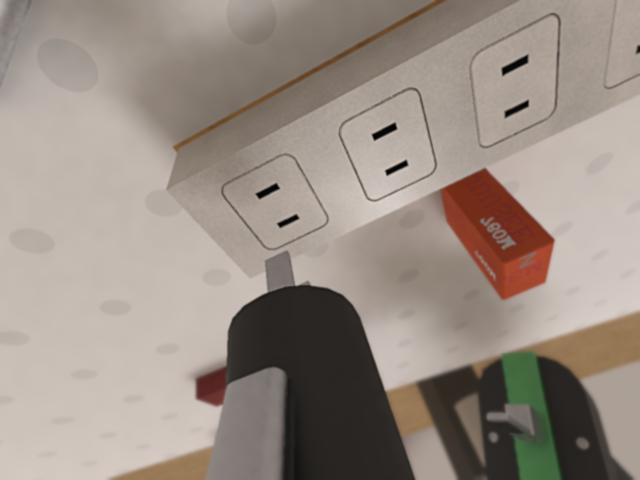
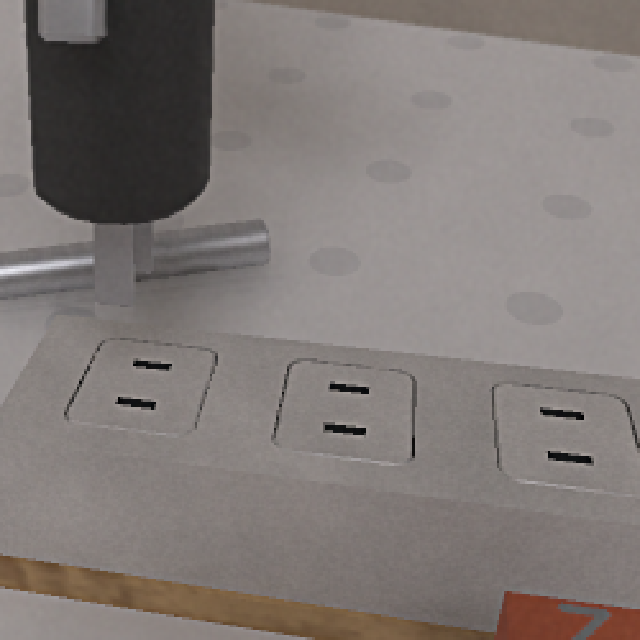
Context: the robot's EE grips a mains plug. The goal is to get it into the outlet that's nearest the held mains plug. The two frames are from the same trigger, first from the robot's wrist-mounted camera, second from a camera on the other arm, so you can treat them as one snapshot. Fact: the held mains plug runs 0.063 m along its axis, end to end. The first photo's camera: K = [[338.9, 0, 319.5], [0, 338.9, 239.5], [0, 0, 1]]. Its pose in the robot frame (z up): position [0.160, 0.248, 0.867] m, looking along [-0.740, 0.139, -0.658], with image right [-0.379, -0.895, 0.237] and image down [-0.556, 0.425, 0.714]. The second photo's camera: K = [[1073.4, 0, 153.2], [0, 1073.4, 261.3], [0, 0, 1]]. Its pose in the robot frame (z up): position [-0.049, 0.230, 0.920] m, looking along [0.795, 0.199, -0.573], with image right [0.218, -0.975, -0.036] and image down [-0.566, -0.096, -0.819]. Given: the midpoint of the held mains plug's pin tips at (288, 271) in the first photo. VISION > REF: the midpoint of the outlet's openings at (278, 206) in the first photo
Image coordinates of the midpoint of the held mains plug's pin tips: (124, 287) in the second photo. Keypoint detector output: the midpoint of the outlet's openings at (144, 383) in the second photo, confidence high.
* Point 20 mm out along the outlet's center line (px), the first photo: (285, 250)
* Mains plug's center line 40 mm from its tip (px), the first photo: (314, 432)
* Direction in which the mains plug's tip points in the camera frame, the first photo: [-0.18, -0.62, 0.76]
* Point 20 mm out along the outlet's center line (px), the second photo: (143, 288)
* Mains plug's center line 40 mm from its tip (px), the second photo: (121, 57)
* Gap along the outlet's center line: 22.6 mm
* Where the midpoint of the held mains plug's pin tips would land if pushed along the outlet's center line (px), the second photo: (127, 397)
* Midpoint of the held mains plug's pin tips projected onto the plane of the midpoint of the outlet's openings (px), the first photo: (280, 220)
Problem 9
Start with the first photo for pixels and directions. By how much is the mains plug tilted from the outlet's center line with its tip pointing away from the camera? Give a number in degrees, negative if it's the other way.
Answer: 1
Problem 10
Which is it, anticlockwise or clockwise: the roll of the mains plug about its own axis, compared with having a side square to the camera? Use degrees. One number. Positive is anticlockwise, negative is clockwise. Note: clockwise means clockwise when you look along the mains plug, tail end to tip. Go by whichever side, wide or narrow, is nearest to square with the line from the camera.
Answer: 20
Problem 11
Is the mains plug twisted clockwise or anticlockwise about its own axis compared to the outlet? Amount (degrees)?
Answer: Clockwise, 1°
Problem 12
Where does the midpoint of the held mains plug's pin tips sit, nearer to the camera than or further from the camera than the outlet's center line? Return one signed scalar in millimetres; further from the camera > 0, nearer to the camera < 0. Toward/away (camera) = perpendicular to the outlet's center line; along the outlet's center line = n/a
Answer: 5.3
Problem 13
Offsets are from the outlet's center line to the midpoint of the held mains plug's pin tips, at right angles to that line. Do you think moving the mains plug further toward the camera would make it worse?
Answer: No
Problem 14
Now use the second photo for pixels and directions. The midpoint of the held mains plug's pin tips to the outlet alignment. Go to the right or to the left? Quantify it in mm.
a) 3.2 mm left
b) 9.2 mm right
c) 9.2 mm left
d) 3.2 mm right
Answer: d
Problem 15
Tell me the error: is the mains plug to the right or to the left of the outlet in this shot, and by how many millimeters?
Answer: To the left, 3.2 millimeters
